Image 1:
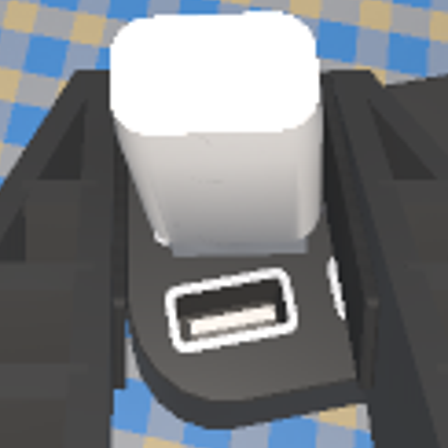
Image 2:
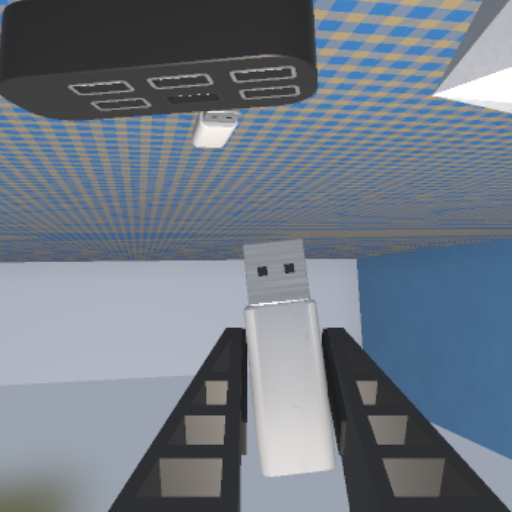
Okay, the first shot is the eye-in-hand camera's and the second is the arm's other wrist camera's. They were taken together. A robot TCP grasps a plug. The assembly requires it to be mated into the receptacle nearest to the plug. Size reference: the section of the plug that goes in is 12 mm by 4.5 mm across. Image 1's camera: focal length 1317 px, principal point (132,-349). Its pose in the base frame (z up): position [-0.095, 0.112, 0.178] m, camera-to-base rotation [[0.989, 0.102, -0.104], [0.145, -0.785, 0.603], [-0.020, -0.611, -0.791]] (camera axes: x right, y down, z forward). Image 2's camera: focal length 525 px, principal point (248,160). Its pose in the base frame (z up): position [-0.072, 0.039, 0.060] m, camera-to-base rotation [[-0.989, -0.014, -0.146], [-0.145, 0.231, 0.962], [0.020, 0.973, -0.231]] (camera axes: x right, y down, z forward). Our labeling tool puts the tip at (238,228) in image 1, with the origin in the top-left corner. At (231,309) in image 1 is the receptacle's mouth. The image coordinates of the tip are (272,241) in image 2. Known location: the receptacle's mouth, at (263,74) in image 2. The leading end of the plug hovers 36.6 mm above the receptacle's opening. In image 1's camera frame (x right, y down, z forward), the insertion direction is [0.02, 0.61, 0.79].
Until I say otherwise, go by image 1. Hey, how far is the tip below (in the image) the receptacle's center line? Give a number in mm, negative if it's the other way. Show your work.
Tip at (238,228), receptacle at (231,309)
Gap along the axis ≈ 36.6 mm
Pushed straight in, it lands at (224,314)
Its miss has a component of 5.2 px toward the bottom of the picture
Scale that way ≈ 9.76 px/mm
Offset = 5.2 / 9.76 = 0.5 mm
Answer: +0.5

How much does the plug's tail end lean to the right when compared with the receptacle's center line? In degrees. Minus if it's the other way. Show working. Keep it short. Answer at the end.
Tip at (238,228)
30 mm back along its center line: (221,125)
If it were straight, that would be at (256,119)
The difference has a component of 35.2 px to the left
At about 13.82 px/mm, that's 35.2 / 13.82 = 2.5 mm
Its tail end leans asin(2.5 / 30) = 5° that way, so its tip points to the right
Answer: -5

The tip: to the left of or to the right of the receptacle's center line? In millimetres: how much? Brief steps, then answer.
Tip at (238,228), receptacle at (231,309)
Gap along the axis ≈ 36.6 mm
Pushed straight in, it lands at (224,314)
Its miss has a component of 7.1 px to the left
Scale that way ≈ 8.89 px/mm
Offset = 7.1 / 8.89 = 0.8 mm
Answer: 0.8 mm left

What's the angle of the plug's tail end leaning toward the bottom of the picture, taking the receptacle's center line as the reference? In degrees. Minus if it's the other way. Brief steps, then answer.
Tip at (238,228)
30 mm back along its center line: (221,125)
If it were straight, that would be at (256,119)
The difference has a component of 5.2 px toward the bottom of the picture
At about 13.97 px/mm, that's 5.2 / 13.97 = 0.4 mm
Its tail end leans asin(0.4 / 30) = 1° that way, so its tip points toward the top of the picture
Answer: +1

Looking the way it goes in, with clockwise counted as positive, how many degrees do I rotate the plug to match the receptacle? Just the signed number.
-10
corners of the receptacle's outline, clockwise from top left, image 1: (173,296), (279,276), (290,323), (181,344)
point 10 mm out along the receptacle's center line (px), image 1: (234,289)
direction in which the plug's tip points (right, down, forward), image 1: [0.11, 0.60, 0.79]
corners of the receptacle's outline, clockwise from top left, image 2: (233,72), (290,67), (292,76), (237,80)
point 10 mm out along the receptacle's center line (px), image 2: (264,117)
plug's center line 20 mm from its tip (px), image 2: (284,345)
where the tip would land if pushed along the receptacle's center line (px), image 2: (267,73)

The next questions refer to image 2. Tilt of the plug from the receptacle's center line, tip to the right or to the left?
left

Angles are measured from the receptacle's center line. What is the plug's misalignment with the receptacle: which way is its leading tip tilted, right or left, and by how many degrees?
Left, 5 degrees
